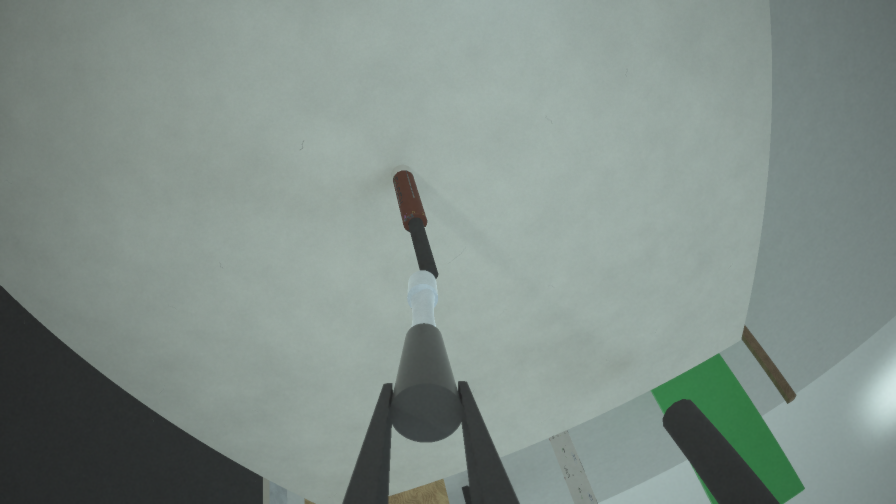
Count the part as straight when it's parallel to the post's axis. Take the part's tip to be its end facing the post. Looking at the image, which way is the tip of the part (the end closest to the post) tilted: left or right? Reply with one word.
right

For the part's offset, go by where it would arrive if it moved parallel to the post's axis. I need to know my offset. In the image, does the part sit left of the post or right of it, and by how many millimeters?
Left of it, 5 mm

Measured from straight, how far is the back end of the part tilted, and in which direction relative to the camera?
25°, toward the camera

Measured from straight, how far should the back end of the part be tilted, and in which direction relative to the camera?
25°, away from the camera

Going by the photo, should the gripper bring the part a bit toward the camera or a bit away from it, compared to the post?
A bit away from the camera, 2 mm.

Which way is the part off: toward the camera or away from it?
Toward the camera, 2 mm.

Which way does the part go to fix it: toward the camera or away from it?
Away from the camera, 2 mm.
